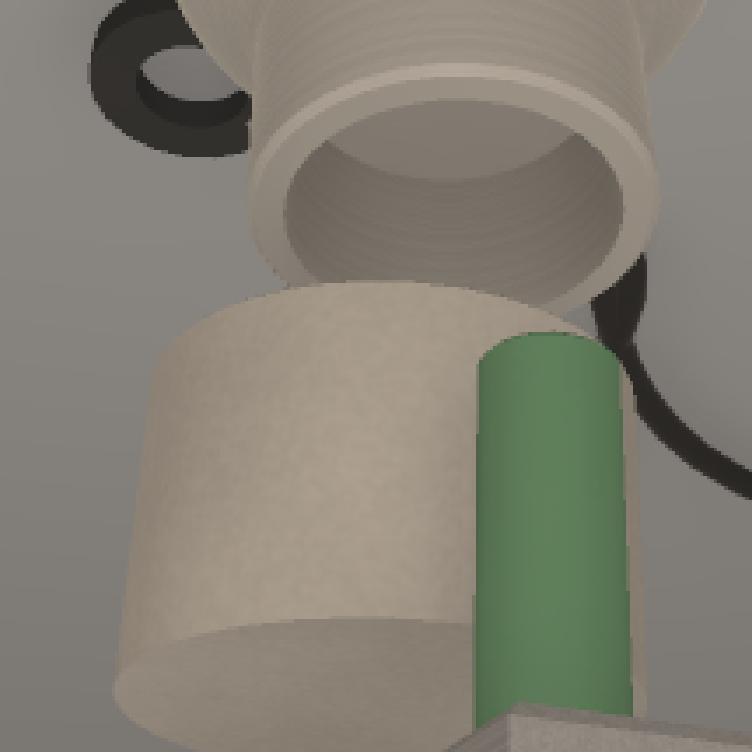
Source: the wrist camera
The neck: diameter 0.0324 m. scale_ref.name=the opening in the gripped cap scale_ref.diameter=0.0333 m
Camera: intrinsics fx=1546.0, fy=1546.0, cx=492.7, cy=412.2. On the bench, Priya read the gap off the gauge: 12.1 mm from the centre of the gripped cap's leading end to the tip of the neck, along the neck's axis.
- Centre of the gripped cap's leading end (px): (394, 407)
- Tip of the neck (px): (454, 221)
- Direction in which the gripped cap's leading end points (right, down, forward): [0.00, -0.89, 0.46]
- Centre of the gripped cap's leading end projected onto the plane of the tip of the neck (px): (393, 284)
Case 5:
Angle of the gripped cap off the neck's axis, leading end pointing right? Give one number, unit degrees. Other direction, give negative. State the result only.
3
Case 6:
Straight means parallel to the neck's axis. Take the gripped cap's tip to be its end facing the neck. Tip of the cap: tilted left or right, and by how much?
Right by 3°
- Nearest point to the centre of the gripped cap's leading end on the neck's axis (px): (459, 347)
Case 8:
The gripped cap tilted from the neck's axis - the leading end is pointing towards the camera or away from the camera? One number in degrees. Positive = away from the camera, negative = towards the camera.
-6
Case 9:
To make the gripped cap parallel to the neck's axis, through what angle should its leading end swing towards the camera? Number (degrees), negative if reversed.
-6
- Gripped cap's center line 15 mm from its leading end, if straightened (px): (396, 578)
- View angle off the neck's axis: 50°
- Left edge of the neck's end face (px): (255, 224)
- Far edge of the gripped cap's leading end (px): (401, 505)
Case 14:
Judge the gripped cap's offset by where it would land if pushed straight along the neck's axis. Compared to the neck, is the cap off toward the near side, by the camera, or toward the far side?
Toward the far side, 7.8 mm.
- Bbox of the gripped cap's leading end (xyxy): [151, 278, 634, 504]
